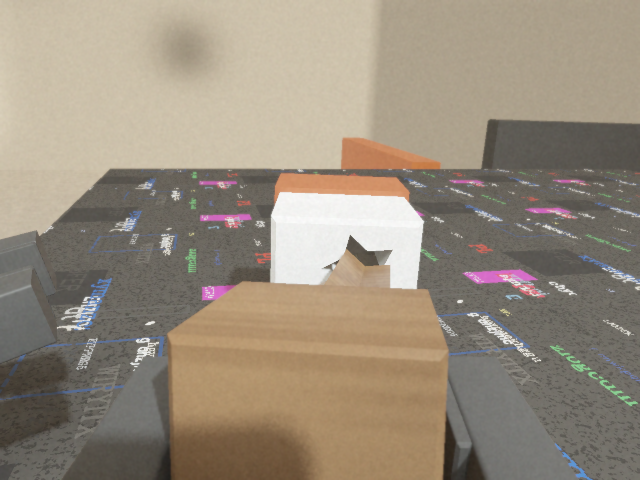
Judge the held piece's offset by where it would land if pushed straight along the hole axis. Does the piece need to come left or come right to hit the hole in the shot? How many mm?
Right, 2 mm
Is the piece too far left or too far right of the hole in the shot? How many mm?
Left, 2 mm
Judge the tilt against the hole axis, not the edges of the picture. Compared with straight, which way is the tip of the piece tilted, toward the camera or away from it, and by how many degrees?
Away from the camera, 12°
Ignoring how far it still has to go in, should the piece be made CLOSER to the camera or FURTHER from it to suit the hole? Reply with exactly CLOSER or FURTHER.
CLOSER
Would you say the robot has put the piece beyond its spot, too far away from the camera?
Yes
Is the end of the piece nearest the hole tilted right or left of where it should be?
right
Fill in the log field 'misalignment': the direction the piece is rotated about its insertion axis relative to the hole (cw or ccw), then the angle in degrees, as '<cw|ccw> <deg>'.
ccw 2
